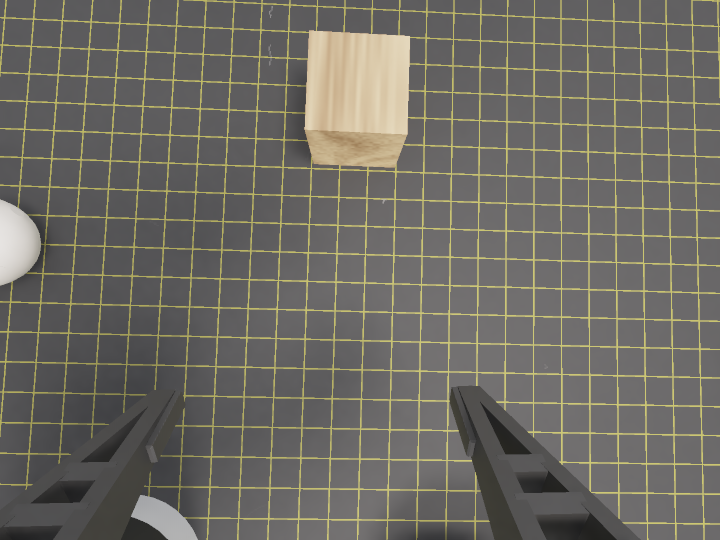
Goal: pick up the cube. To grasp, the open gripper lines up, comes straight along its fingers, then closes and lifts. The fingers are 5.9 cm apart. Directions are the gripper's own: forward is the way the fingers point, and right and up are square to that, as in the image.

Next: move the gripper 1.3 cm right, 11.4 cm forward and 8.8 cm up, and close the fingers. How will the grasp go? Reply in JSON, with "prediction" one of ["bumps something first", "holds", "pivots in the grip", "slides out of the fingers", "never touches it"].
{"prediction": "never touches it"}

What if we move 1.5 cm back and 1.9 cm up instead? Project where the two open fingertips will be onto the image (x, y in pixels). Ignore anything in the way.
[126, 378] and [484, 374]

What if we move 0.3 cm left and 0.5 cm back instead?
[159, 415] and [440, 411]

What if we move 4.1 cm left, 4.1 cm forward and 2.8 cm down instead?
[125, 369] and [296, 367]
